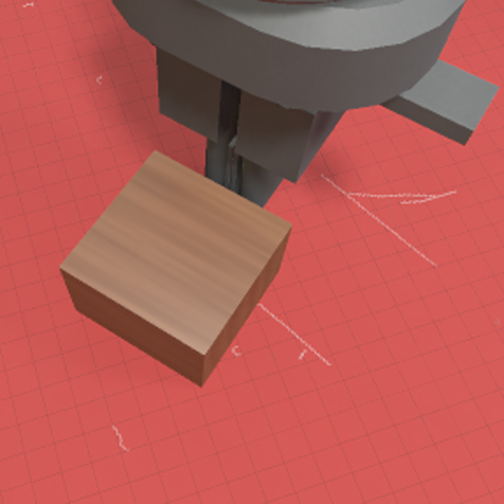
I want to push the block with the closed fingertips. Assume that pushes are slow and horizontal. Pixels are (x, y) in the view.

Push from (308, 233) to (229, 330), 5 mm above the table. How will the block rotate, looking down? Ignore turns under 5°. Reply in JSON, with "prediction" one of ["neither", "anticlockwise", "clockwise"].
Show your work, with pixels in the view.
In the view, it goes mostly down.
The center of mass is at (178, 269). Projected to the push's height, it's at (178, 284).
The push's line passes right of the center of mass.
Pushing down, right of the center of mass, turns it clockwise.
Answer: {"prediction": "clockwise"}
